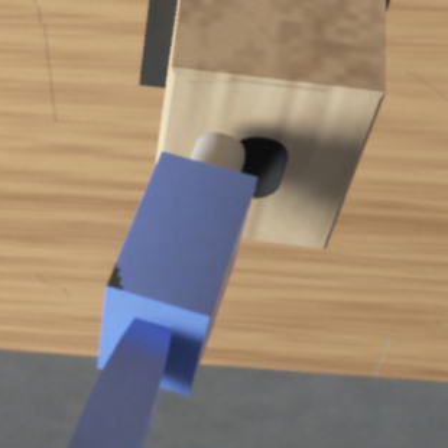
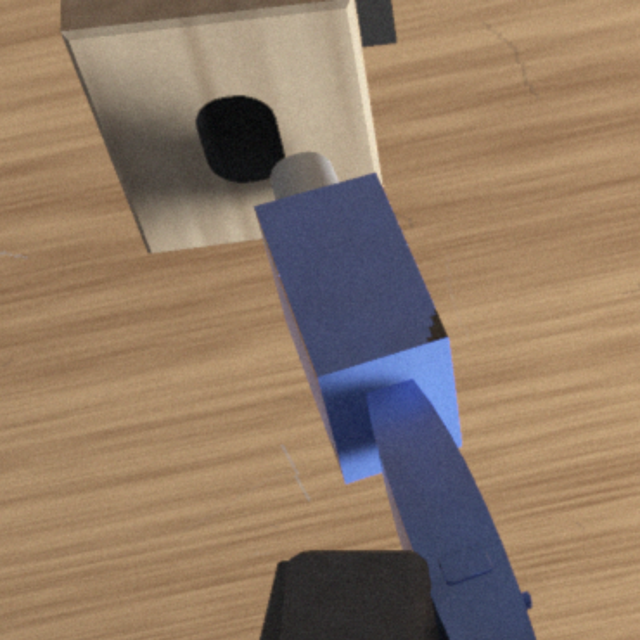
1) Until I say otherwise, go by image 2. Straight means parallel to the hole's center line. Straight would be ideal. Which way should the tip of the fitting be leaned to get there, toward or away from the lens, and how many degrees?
Toward the lens, 2°

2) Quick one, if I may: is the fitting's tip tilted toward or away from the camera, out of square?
Away

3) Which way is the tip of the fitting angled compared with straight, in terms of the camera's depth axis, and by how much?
Away from the camera, 2°

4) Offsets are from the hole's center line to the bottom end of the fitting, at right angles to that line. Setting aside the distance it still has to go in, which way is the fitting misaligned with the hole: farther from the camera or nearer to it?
Farther

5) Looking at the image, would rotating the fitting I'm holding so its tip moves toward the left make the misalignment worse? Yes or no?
Yes

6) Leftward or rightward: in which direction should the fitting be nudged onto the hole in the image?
Leftward
